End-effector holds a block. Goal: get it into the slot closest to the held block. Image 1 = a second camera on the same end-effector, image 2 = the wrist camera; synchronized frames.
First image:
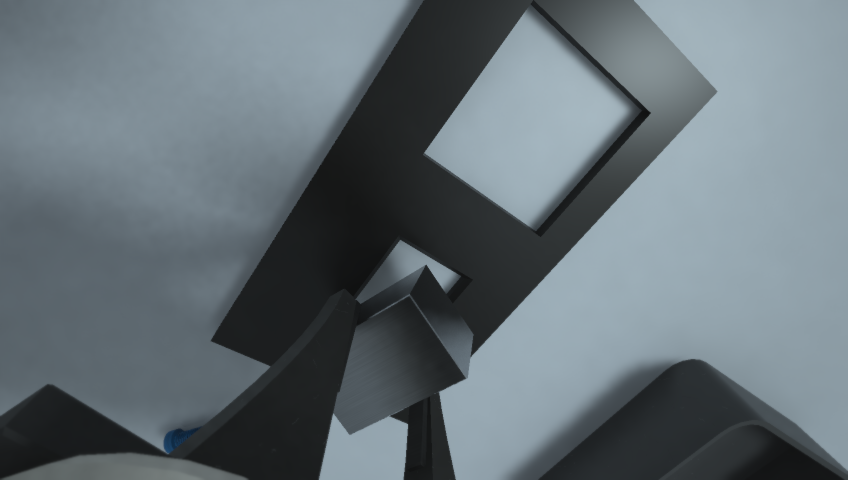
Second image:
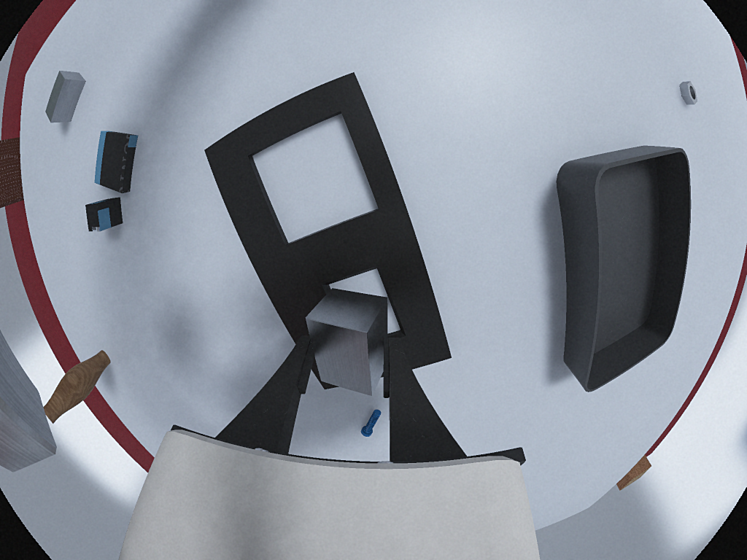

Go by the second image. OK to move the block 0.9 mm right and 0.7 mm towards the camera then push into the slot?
No. Tilt the block's rear end 17° right and 10° towards the camera, pivoting on its leading end. Roll it 19° counterclockwise, as seen from its rear end. Then make that move, and slide it straight in.
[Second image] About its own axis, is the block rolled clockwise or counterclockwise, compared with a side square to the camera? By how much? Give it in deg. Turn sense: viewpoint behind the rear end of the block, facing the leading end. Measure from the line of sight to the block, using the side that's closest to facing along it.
27° counterclockwise
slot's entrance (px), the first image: (400, 304)
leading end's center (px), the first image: (399, 328)
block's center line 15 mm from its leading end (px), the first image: (387, 350)
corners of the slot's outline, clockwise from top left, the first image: (400, 242), (465, 281), (399, 358), (336, 327)
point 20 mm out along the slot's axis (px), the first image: (403, 339)
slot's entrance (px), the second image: (365, 311)
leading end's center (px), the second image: (361, 326)
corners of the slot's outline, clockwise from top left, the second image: (326, 286), (376, 269), (401, 334), (355, 347)
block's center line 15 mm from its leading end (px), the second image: (350, 345)
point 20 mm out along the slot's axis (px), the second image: (363, 331)
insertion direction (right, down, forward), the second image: [0.03, -0.37, 0.93]
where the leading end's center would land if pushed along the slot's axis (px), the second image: (363, 312)
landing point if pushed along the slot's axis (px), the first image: (397, 303)
